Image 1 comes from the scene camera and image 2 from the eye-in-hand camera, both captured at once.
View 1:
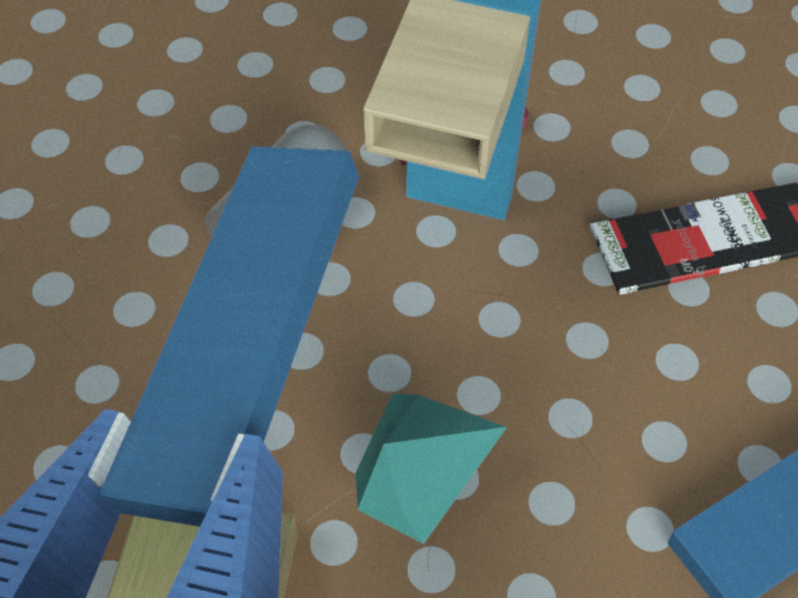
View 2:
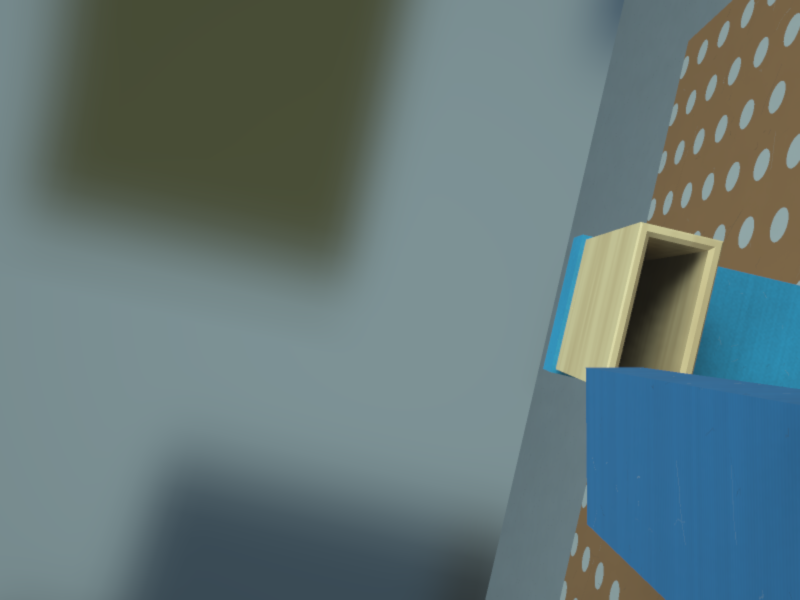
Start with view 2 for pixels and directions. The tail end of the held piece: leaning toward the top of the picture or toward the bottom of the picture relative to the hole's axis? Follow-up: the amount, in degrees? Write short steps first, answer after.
Leading end at (613, 445)
50 mm back along its center line: (718, 497)
If it were straight, that would be at (714, 512)
The difference has a component of 15.1 px toward the top of the picture
At about 7.63 px/mm, that's 15.1 / 7.63 = 2.0 mm
Its tail end leans asin(2.0 / 50) = 2° that way, so its leading end points toward the bottom of the picture
Answer: Up, 2°
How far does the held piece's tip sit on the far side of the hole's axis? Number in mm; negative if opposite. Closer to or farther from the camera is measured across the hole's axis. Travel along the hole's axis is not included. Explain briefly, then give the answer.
View 2: leading end at (613, 445), hole at (663, 315)
View 1: leading end at (305, 159), hole at (424, 145)
Let g be the gap along the axis, d the offset away from view 2's camera, and s the offset downward in view 2
s ≈ 28.6 mm
In view 2 it looks -7.9 mm out along the axis: 0.31 g + 0.92 d - 0.23 s = -7.9
In view 1 it looks 15.7 mm out along the axis: 0.77 g + 0.63 d + 0.1 s = 15.7
Solving: g = 24.6 mm, d = -9.7 mm
Answer: -9.7
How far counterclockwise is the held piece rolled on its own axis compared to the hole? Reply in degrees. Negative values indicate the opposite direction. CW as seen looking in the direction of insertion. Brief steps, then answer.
Across its leading end, its midline runs from (612, 370) to (614, 519)
Matched to the hole, that would run from (629, 372) to (597, 517)
So it's rolled about 13° counterclockwise
Answer: 13
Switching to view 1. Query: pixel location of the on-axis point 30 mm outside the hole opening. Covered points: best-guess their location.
(395, 221)
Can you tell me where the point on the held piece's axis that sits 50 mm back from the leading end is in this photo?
(248, 304)
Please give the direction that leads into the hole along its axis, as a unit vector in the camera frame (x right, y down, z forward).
[0.29, -0.80, 0.52]
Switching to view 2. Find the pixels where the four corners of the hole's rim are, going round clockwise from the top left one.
(650, 236), (710, 250), (676, 393), (616, 379)
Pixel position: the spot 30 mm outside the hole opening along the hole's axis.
(716, 317)
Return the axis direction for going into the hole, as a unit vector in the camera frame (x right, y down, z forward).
[0.00, 0.00, 1.00]
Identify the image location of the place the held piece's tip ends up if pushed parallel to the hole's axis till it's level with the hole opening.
(583, 425)
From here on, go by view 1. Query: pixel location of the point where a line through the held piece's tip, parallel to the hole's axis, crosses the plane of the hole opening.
(334, 97)
